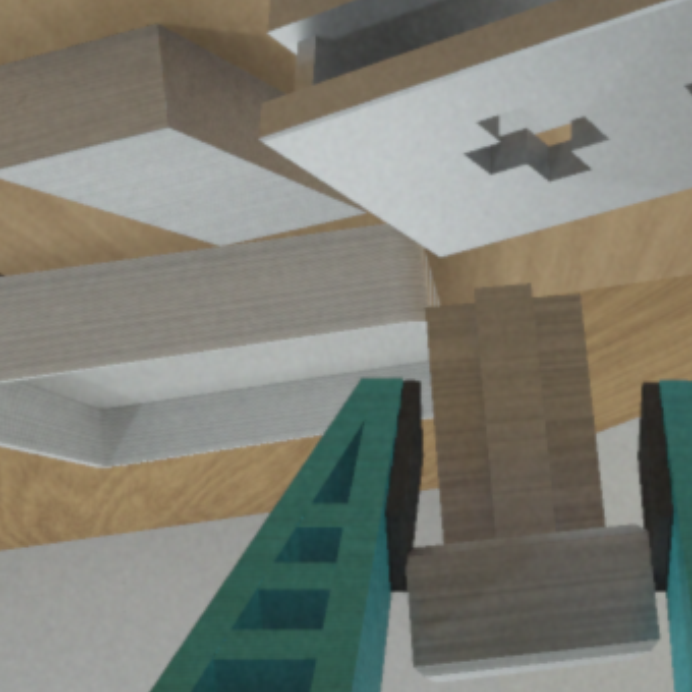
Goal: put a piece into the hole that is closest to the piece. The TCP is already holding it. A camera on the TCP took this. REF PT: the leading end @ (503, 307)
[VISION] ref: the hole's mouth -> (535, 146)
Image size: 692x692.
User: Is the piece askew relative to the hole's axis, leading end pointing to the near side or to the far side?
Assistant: Near side

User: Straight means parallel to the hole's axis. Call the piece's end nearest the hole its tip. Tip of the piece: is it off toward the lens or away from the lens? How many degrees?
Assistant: Toward the lens, 8°

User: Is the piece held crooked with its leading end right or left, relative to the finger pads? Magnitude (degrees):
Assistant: Left, 6°

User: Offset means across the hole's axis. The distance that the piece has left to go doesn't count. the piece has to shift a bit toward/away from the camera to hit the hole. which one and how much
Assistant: away, 7.7 mm

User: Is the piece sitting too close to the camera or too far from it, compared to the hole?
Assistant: Too close

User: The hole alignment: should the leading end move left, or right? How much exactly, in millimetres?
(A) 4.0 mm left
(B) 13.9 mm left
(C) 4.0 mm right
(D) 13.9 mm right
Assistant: C

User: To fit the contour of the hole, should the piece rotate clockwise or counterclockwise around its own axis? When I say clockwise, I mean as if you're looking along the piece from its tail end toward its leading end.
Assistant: Counterclockwise

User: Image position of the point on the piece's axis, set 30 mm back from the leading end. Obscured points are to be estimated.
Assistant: (528, 573)

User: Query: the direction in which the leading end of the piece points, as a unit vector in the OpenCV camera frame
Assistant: [-0.11, -0.96, 0.27]

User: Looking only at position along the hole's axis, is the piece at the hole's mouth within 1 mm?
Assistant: No

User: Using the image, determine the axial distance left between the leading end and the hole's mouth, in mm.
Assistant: 25.6 mm

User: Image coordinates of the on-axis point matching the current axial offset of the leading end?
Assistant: (537, 333)

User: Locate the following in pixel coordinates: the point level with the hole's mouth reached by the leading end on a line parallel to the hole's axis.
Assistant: (503, 114)

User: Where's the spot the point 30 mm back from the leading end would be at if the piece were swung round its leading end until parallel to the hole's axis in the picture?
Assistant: (502, 569)
